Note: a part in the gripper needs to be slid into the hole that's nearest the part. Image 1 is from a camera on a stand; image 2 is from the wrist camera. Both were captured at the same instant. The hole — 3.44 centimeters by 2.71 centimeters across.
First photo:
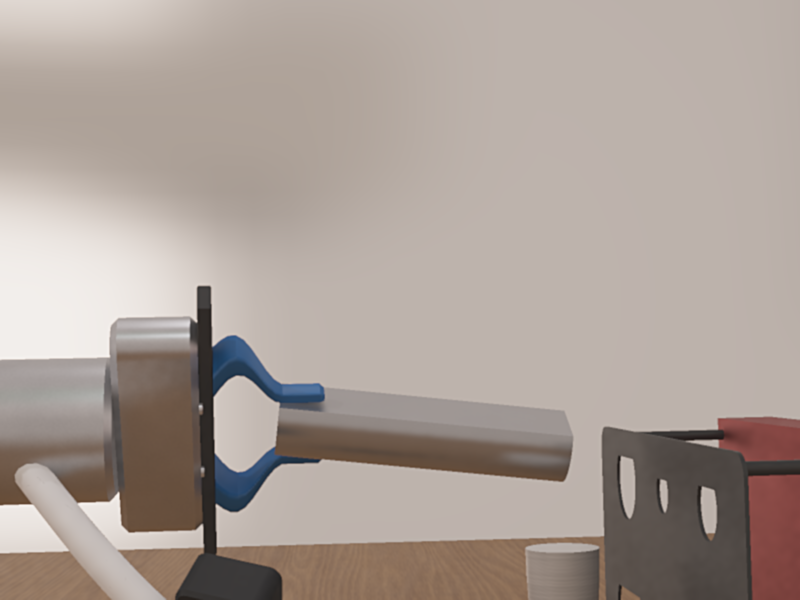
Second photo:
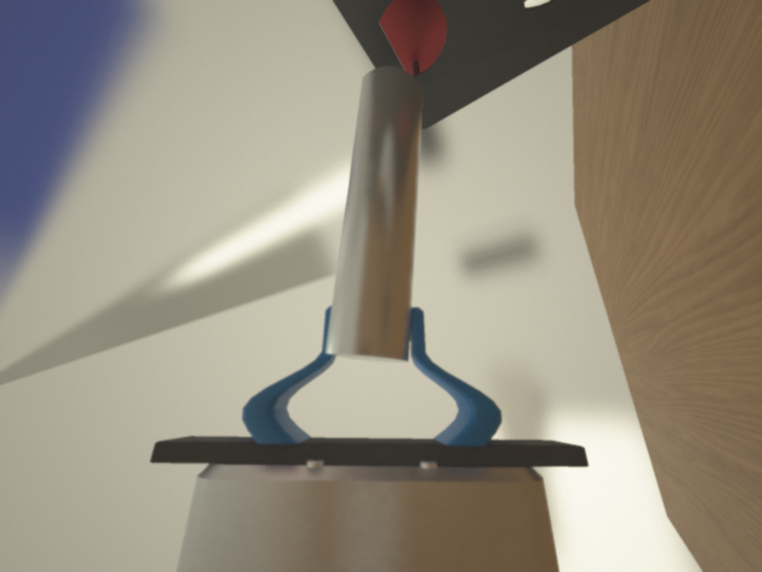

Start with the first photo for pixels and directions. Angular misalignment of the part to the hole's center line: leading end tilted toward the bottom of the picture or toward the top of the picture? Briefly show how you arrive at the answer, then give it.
Leading end at (565, 443)
50 mm back along its center line: (453, 432)
If it were straight, that would be at (452, 446)
The difference has a component of 13.9 px toward the top of the picture
At about 2.29 px/mm, that's 13.9 / 2.29 = 6.1 mm
Its tail end leans asin(6.1 / 50) = 7° that way, so its leading end points toward the bottom of the picture
Answer: down

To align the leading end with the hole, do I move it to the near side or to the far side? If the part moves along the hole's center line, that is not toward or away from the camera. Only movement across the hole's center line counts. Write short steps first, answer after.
The first photo: leading end at (565, 443), hole at (625, 479)
The second photo: leading end at (388, 102), hole at (411, 39)
Let g be the gap along the axis, d the offset away from the first photo's camera, and s the offset downward in the first photo
s ≈ -16.7 mm
In the first photo it looks 25.5 mm out along the axis: 0.97 g + 0.22 d = 25.5
In the second photo it looks 20.9 mm out along the axis: 0.47 g + 0.79 d - 0.4 s = 20.9
Solving: g = 25.7 mm, d = 2.7 mm
Answer: near side

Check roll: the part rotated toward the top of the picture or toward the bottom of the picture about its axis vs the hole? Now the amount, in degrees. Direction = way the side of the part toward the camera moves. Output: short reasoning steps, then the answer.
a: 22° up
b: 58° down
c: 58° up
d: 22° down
Across its leading end, its midline runs from (560, 470) to (570, 415)
Matched to the hole, that would run from (562, 473) to (568, 413)
So it's rolled about 22° toward the bottom of the picture
Answer: d
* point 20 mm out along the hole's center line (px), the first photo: (580, 481)
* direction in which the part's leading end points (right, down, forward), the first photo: [0.99, 0.10, 0.07]
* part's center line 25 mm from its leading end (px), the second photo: (384, 142)
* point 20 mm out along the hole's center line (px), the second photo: (413, 66)
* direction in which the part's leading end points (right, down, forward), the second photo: [0.09, -0.96, 0.27]
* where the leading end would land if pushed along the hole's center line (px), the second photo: (387, 68)
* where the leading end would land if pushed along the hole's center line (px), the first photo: (622, 441)
